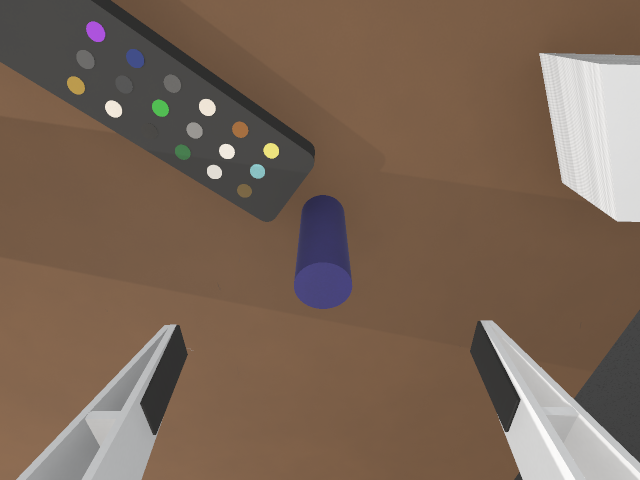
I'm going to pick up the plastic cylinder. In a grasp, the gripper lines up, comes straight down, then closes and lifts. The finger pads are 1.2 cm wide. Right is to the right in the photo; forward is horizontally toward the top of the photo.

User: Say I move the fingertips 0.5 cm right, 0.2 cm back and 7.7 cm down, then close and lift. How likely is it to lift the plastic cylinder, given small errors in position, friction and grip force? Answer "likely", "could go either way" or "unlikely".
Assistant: could go either way

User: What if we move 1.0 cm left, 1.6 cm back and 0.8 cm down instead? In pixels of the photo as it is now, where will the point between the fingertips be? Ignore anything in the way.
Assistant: (295, 356)

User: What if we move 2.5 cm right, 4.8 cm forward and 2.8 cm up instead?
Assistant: (506, 239)

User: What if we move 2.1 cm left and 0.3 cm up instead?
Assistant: (248, 345)

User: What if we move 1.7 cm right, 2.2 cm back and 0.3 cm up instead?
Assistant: (383, 400)
